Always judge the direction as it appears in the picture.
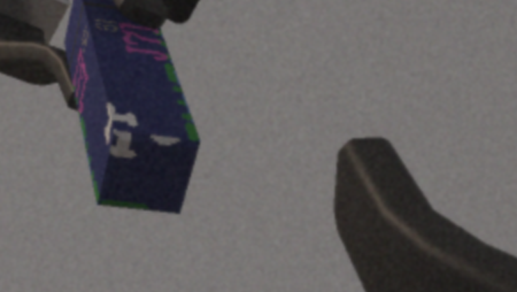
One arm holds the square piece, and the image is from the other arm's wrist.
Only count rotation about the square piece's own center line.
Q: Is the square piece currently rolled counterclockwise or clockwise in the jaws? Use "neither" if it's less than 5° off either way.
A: Counterclockwise
